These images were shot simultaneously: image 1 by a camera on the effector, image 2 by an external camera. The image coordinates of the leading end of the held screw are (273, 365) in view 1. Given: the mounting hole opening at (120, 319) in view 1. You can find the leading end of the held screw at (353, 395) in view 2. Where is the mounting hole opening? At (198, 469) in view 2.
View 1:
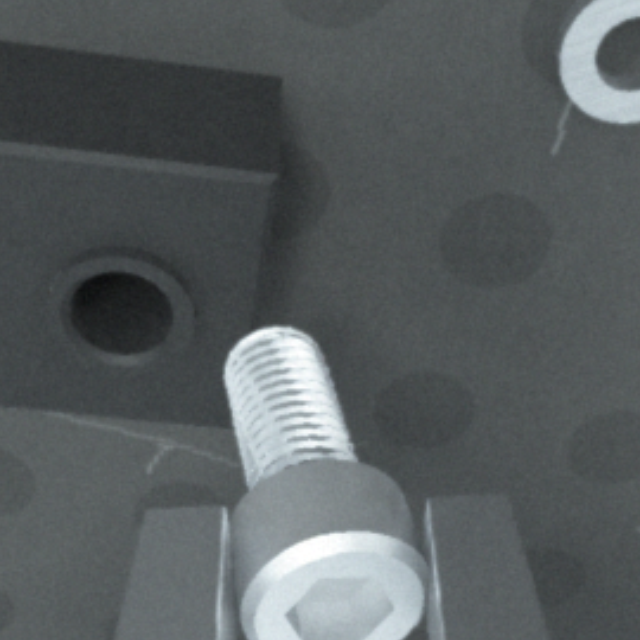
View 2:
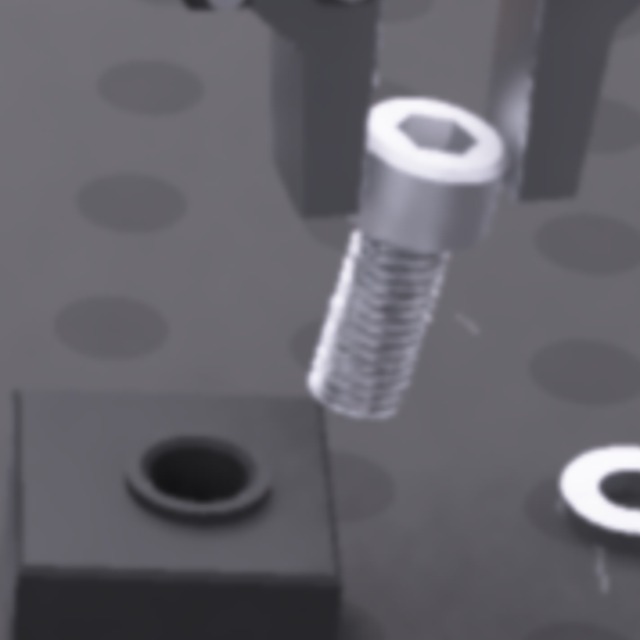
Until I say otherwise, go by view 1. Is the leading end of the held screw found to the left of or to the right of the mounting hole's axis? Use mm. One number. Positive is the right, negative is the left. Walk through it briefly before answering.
Tip at (273, 365), mounting hole at (120, 319)
Gap along the axis ≈ 9.9 mm
Pushed straight in, it lands at (274, 314)
Its miss has a component of 152.7 px to the right
Scale that way ≈ 8.16 px/mm
Offset = 152.7 / 8.16 = 18.7 mm
=> 18.7

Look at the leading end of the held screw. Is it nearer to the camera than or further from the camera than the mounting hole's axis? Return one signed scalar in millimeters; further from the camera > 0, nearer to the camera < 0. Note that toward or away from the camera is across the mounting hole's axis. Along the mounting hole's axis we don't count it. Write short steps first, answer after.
View 1: tip at (273, 365), mounting hole at (120, 319)
View 2: tip at (353, 395), mounting hole at (198, 469)
Let g be the gap along the axis, d the offset away from view 1's camera, and s the offset to the right in view 1
s ≈ 18.7 mm
In view 1 it looks 2.1 mm out along the axis: 0.61 g + 0.79 d - 0.08 s = 2.1
In view 2 it looks 10.9 mm out along the axis: 0.81 g - 0.58 d + 0.05 s = 10.9
Solving: g = 10.0 mm, d = -3.2 mm
=> -3.2

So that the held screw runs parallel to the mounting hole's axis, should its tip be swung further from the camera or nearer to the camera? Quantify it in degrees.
2° nearer

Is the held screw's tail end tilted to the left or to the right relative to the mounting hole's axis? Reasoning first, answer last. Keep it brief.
Tip at (273, 365)
30 mm back along its center line: (322, 546)
If it were straight, that would be at (268, 554)
The difference has a component of 52.1 px to the right
At about 10.05 px/mm, that's 52.1 / 10.05 = 5.2 mm
Its tail end leans asin(5.2 / 30) = 10° that way, so its tip points to the left
=> Right
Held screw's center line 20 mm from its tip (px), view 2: (395, 262)
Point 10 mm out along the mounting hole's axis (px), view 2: (204, 405)
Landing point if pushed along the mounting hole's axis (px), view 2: (346, 459)

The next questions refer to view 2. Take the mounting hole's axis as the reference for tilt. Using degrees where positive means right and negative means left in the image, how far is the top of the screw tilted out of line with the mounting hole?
10°

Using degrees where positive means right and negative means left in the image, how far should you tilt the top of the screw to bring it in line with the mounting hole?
-10°
